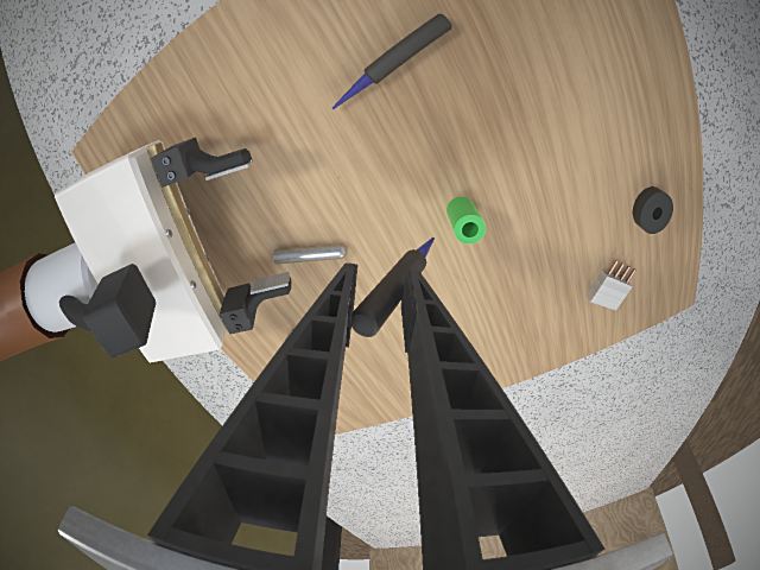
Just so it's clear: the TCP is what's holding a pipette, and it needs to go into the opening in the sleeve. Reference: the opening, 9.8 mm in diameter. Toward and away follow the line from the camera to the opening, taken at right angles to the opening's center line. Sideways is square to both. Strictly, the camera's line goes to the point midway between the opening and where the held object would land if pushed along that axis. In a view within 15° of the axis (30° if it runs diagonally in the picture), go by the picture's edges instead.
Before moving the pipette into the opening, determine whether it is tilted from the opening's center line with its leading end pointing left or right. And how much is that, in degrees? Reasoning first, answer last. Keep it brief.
Leading end at (433, 238)
50 mm back along its center line: (396, 283)
If it were straight, that would be at (446, 294)
The difference has a component of 43.1 px left
At about 2.44 px/mm, that's 43.1 / 2.44 = 17.7 mm
Its rear end leans asin(17.7 / 50) = 21° that way, so its leading end points right
So: right, 21°
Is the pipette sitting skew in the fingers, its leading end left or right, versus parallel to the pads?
right
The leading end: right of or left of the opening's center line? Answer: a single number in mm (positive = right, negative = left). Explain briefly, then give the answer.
Leading end at (433, 238), opening at (470, 229)
Gap along the axis ≈ 12.2 mm
Pushed straight in, it lands at (430, 228)
Its miss has a component of 36.5 px left
Scale that way ≈ 1.78 px/mm
Offset = 36.5 / 1.78 = 20.5 mm
So: -20.5
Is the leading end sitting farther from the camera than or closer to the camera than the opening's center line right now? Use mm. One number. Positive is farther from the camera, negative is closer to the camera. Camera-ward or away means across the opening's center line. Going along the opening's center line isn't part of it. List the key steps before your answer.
Leading end at (433, 238), opening at (470, 229)
Gap along the axis ≈ 12.2 mm
Pushed straight in, it lands at (430, 228)
Its miss has a component of 14.5 px closer to the camera
Scale that way ≈ 1.6 px/mm
Offset = 14.5 / 1.6 = 9.1 mm
So: -9.1
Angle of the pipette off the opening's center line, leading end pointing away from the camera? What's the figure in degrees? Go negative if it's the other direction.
12
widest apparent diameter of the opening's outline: 17 px
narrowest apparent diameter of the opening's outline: 15 px
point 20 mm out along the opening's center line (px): (477, 246)
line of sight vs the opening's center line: 28°
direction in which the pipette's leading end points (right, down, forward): [0.42, -0.48, 0.77]
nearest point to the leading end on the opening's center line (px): (474, 239)
